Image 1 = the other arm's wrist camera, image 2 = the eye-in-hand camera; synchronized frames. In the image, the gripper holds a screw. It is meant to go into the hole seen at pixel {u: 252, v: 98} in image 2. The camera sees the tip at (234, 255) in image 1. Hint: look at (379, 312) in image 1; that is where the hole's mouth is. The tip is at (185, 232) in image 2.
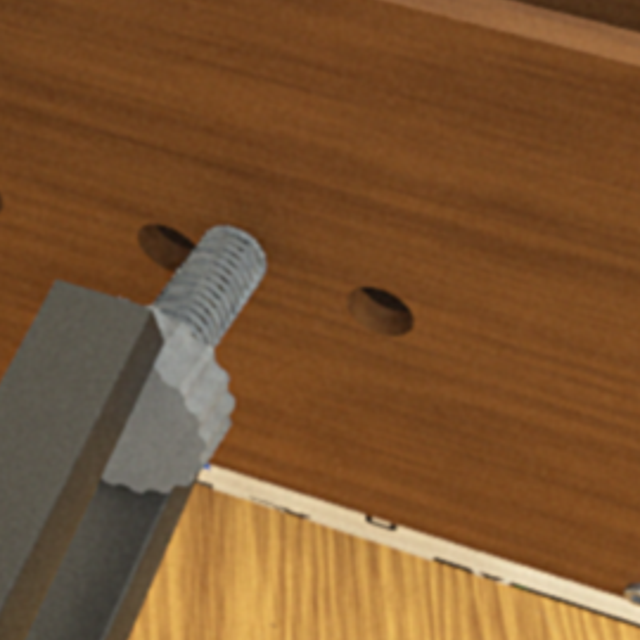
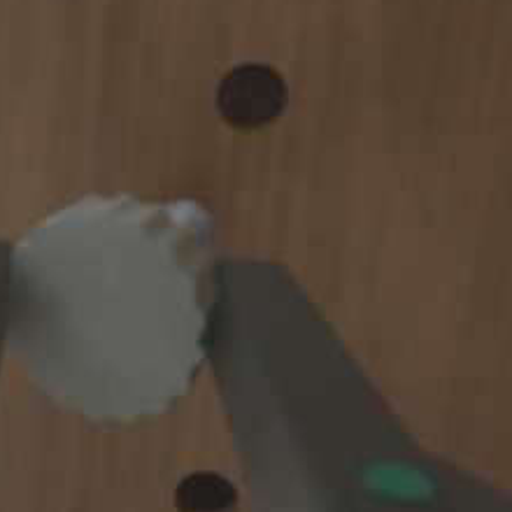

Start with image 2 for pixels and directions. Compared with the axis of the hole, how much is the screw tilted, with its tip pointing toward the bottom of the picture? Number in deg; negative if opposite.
+1
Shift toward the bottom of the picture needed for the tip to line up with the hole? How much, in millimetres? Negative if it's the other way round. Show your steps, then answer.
Tip at (185, 232), hole at (252, 98)
Gap along the axis ≈ 4.0 mm
Pushed straight in, it lands at (186, 225)
Its miss has a component of 130.0 px toward the bottom of the picture
Scale that way ≈ 5.53 px/mm
Offset = 130.0 / 5.53 = 23.5 mm
Answer: -23.5
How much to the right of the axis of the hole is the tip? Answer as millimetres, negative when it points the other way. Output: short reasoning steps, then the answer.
Tip at (185, 232), hole at (252, 98)
Gap along the axis ≈ 4.0 mm
Pushed straight in, it lands at (186, 225)
Its miss has a component of 61.6 px to the left
Scale that way ≈ 5.77 px/mm
Offset = 61.6 / 5.77 = 10.7 mm
Answer: -10.7
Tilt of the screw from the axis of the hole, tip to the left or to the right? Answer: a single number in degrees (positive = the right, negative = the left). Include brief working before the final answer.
Tip at (185, 232)
30 mm back along its center line: (128, 287)
If it were straight, that would be at (176, 295)
The difference has a component of 47.8 px to the left
At about 7.04 px/mm, that's 47.8 / 7.04 = 6.8 mm
Its back end leans asin(6.8 / 30) = 13° that way, so its tip points to the right
Answer: +13
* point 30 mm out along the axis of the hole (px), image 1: (315, 452)
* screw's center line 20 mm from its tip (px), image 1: (182, 326)
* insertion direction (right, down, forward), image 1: [0.34, -0.81, 0.47]
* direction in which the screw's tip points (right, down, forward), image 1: [0.33, -0.68, 0.66]
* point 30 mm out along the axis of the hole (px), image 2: (259, 129)
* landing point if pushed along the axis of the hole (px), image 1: (244, 237)
